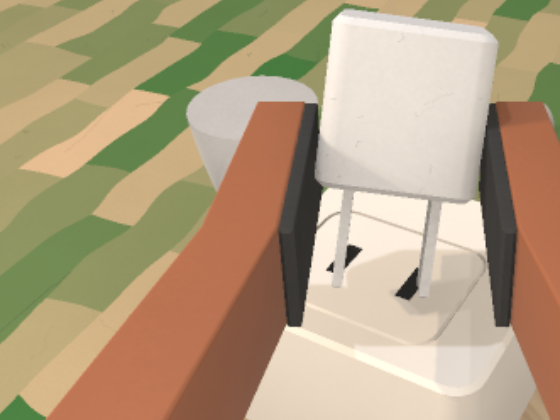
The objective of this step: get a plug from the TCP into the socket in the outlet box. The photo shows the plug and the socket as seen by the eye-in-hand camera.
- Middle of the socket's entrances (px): [378, 271]
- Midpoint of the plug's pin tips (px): [380, 285]
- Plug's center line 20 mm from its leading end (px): [397, 155]
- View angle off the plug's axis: 69°
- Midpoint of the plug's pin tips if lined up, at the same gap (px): [377, 247]
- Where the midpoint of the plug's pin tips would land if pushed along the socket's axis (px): [380, 310]
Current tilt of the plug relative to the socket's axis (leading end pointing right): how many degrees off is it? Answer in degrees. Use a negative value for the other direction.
-9
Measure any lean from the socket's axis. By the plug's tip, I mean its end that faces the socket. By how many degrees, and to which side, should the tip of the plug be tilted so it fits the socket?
9° to the right
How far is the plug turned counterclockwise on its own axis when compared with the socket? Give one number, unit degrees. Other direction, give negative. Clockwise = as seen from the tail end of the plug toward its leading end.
28
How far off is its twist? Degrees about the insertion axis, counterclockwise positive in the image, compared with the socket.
+28
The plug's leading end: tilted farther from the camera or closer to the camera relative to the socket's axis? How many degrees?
20° closer
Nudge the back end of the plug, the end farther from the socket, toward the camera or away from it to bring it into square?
Toward the camera
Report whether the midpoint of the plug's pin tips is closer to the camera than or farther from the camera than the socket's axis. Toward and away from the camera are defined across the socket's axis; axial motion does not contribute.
Closer
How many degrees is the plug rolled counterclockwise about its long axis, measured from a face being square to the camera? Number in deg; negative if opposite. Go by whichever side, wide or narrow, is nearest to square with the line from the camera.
2
